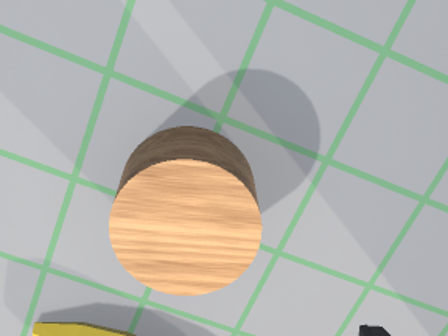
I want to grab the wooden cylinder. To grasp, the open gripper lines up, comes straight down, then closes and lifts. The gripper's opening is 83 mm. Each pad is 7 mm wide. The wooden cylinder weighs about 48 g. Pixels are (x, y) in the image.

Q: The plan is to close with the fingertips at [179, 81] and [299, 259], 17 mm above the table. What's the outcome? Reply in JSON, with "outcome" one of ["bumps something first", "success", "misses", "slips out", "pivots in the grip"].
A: {"outcome": "slips out"}
